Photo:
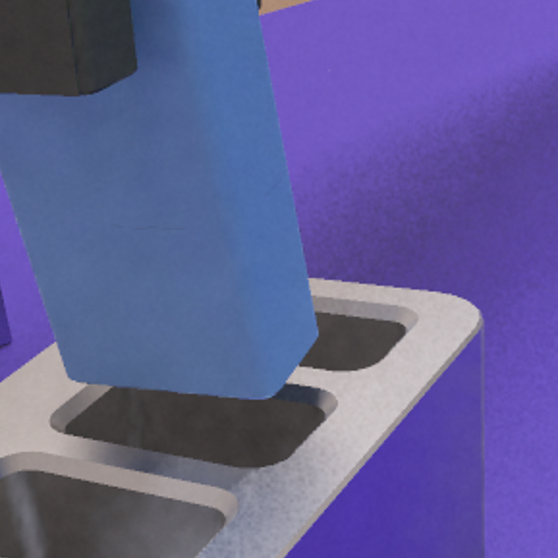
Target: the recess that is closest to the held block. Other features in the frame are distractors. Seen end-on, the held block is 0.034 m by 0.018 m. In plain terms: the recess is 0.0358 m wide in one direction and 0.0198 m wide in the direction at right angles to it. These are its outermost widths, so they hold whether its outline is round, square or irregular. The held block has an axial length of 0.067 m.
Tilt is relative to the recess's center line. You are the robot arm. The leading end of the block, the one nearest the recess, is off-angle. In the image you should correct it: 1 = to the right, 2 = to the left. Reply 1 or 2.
2

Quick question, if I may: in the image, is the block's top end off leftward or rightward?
It is off 6° leftward.

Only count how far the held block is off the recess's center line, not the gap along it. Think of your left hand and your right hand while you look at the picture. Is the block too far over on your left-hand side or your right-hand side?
It's too far over on the right-hand side.

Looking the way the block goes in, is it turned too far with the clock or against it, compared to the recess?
Against it

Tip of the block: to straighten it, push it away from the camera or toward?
Toward

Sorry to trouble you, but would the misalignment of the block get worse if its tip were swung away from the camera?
Yes

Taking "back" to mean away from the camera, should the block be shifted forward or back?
forward
